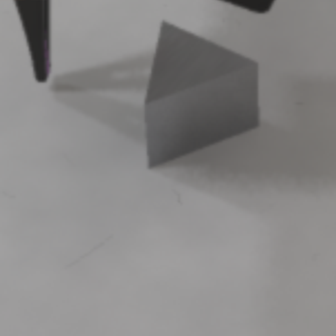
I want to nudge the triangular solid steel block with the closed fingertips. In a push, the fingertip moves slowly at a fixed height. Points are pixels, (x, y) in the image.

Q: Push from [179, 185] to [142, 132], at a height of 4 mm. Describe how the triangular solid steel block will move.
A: It slides, and turns clockwise by about 45° (seen from above).
